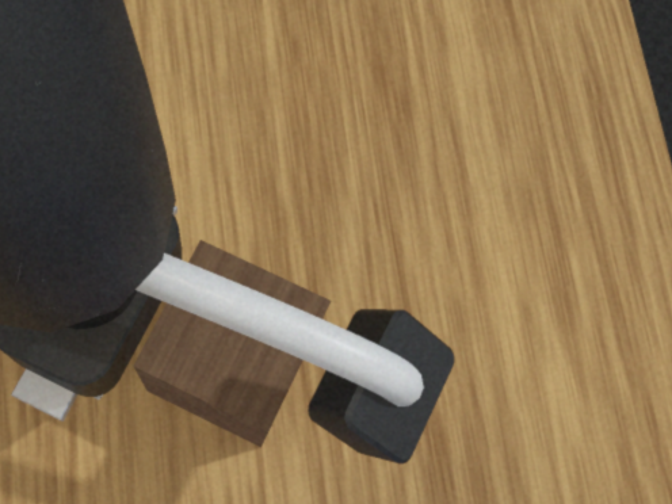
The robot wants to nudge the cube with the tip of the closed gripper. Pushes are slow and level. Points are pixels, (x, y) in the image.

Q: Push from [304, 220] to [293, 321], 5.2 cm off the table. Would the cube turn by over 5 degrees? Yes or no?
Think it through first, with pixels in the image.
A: In the image, it goes mostly down.
The center of mass is at [232, 349]. Projected to the push's height, it's at [232, 339].
The push's line passes right of the center of mass.
Pushing down, right of the center of mass, turns it clockwise.
Answer: Yes
